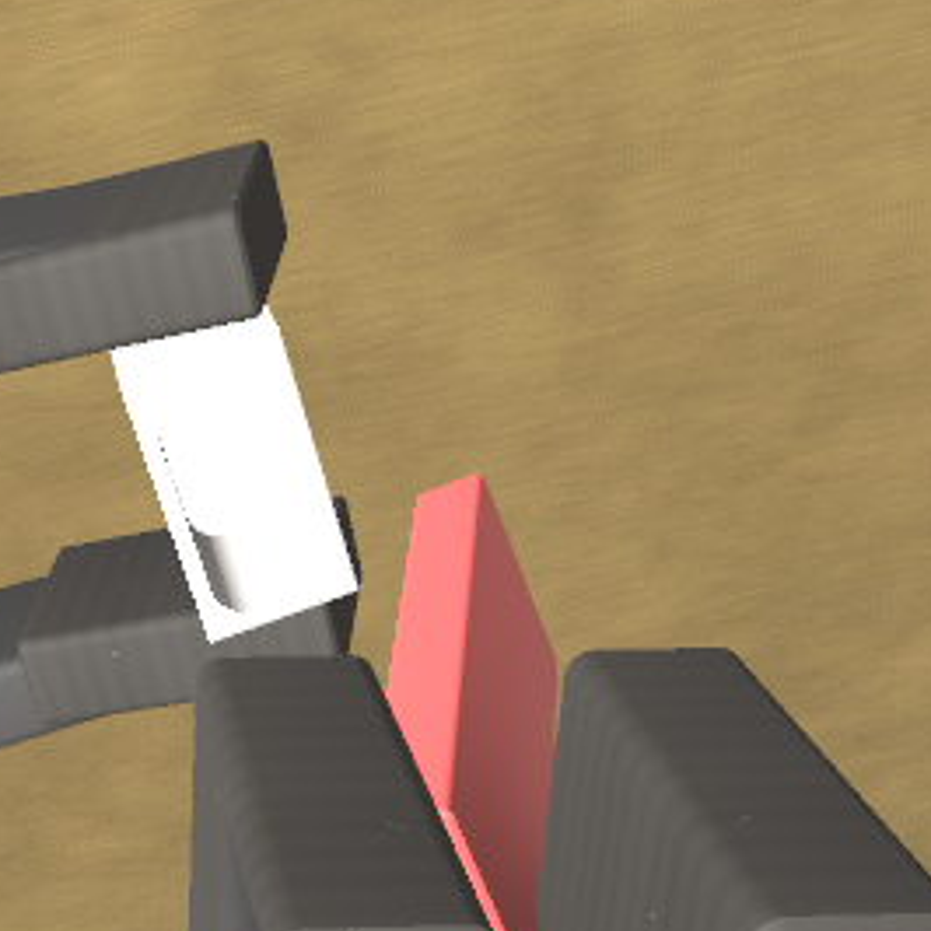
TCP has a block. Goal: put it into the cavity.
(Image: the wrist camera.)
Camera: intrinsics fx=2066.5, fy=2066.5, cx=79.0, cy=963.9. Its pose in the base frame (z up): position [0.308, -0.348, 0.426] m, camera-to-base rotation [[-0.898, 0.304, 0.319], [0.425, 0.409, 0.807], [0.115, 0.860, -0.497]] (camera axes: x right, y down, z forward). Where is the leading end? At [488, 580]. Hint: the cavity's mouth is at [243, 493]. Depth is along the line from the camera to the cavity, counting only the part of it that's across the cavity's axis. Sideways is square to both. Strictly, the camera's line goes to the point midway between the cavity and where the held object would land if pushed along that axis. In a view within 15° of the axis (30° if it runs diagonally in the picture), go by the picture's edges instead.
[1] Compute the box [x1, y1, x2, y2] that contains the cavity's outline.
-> [143, 353, 338, 624]
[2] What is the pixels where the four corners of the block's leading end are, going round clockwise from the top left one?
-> [414, 494], [482, 469], [559, 662], [493, 684]
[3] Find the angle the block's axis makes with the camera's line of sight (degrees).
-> 26°
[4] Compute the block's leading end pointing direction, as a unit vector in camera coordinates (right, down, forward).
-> [0.19, -0.59, 0.79]
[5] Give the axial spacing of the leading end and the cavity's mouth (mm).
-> 42.7 mm
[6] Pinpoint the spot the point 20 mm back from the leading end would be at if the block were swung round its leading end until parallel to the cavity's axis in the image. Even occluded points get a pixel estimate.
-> [554, 685]
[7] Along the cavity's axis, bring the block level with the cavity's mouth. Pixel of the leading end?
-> [384, 416]
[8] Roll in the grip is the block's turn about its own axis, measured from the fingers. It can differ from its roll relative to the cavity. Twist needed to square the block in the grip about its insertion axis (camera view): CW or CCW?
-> CW
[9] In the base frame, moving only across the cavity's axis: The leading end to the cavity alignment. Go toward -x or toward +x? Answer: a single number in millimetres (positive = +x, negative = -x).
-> 14.7
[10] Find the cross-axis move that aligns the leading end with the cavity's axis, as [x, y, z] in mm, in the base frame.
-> [14.7, -0.4, 2.6]
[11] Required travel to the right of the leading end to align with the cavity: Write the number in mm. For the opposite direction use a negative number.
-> -14.9
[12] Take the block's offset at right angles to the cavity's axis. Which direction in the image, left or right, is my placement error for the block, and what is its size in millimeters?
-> Right, 14.9 mm
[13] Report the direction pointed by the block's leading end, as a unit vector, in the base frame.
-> [-0.10, 0.48, -0.87]
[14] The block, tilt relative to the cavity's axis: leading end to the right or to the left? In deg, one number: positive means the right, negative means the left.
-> 15
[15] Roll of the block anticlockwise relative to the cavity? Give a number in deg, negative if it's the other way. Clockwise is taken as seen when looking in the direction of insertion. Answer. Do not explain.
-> 6
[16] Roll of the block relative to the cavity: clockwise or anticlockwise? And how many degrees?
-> Anticlockwise, 6°
